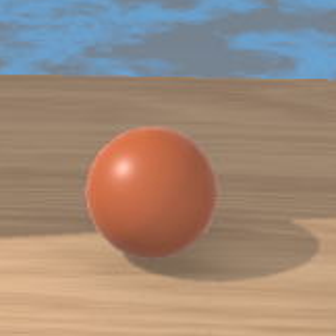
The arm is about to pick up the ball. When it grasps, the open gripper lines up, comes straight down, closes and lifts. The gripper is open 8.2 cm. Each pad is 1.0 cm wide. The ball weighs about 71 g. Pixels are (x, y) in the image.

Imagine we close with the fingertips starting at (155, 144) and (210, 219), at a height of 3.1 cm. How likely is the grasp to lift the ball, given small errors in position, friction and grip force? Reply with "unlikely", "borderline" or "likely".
borderline
